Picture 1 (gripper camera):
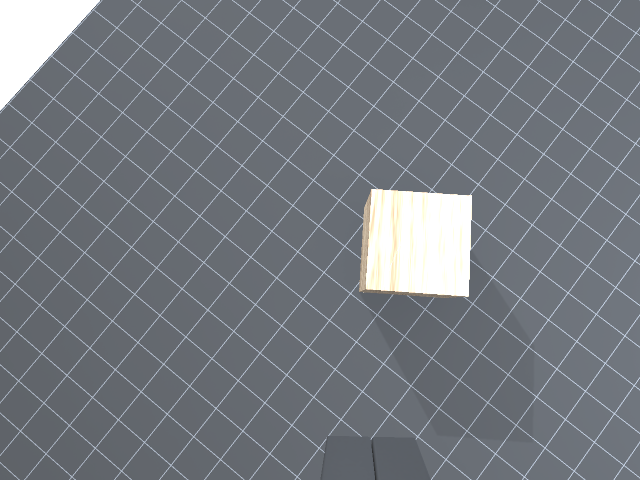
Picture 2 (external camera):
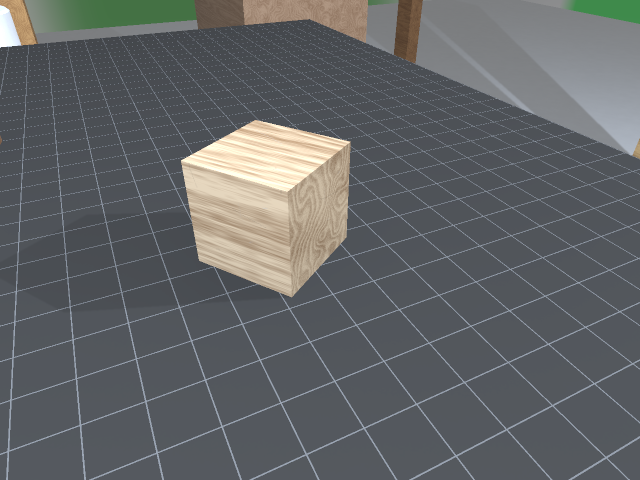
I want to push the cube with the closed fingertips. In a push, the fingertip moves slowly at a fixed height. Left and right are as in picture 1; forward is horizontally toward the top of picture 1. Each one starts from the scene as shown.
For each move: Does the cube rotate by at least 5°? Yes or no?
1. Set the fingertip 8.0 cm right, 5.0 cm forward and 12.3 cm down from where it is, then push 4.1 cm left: Yes
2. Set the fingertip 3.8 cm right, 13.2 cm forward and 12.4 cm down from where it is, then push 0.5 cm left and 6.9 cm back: No
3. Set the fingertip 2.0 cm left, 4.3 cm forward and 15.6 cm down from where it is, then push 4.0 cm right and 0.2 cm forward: Yes
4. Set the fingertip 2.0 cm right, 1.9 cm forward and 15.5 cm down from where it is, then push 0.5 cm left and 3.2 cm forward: Yes
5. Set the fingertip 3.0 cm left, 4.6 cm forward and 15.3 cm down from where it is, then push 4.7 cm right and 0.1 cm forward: Yes
